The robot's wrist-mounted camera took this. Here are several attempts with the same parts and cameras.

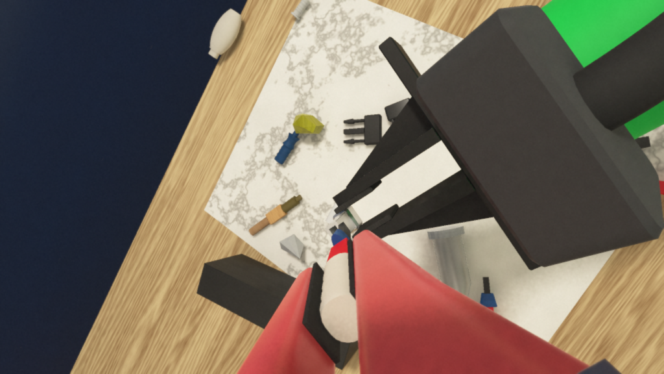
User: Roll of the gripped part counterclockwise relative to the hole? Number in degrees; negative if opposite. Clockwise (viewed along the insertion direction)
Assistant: -1

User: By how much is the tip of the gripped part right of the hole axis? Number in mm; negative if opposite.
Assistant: 3.9
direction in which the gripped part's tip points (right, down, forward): [0.02, -0.20, 0.98]

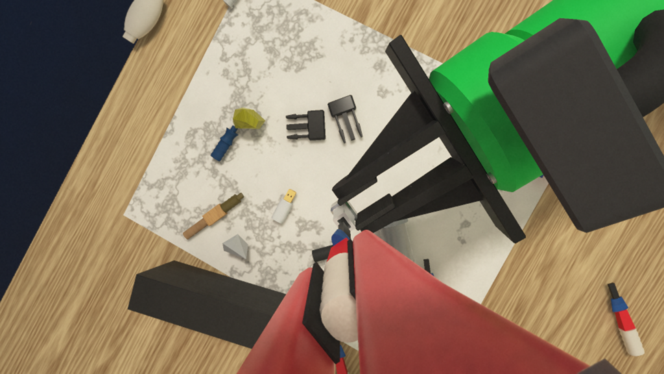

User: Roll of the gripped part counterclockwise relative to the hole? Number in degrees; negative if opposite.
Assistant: 0

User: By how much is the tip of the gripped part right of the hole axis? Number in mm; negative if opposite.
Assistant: 0.0
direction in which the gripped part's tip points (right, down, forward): [0.02, -0.20, 0.98]

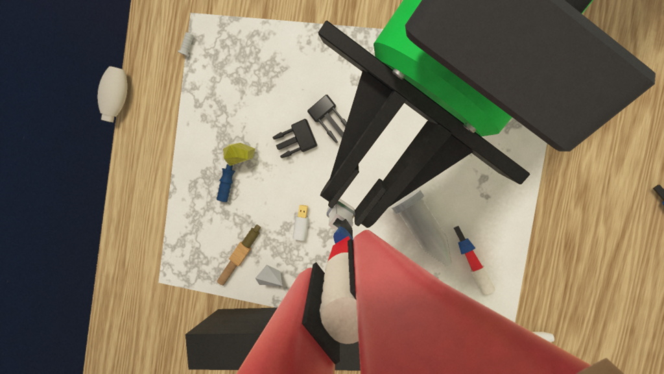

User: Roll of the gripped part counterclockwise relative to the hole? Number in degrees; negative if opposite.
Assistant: -22

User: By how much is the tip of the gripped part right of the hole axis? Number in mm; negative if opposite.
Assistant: 2.4
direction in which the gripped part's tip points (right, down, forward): [0.03, -0.23, 0.97]

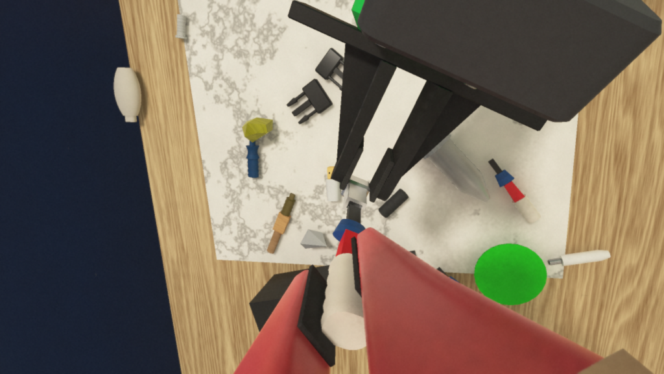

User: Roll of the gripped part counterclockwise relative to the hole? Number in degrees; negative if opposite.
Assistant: 0

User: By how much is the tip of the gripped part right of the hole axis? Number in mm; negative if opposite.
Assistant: -0.2
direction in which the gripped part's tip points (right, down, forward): [0.07, -0.37, 0.92]

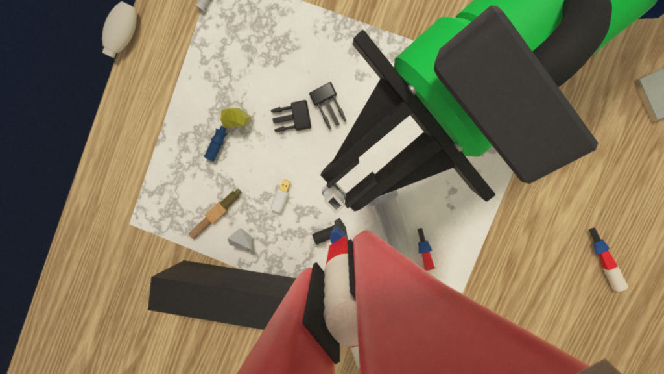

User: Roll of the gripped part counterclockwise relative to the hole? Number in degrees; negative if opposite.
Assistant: -10

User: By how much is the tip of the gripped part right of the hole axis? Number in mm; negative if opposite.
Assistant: 1.6
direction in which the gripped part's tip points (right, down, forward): [-0.02, -0.25, 0.97]

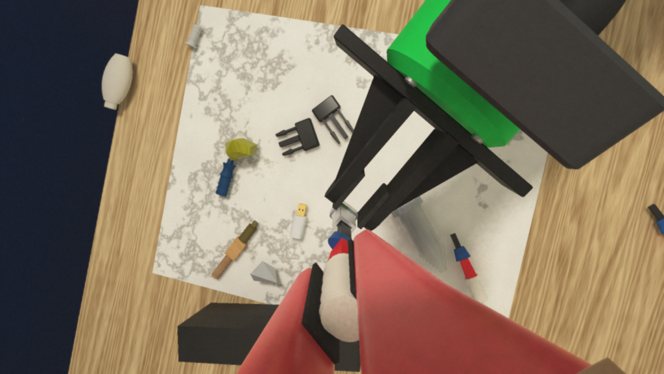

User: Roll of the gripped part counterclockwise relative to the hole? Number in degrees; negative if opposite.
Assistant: 0

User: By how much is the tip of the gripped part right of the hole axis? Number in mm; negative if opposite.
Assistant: 0.0
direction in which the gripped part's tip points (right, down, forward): [0.01, -0.20, 0.98]
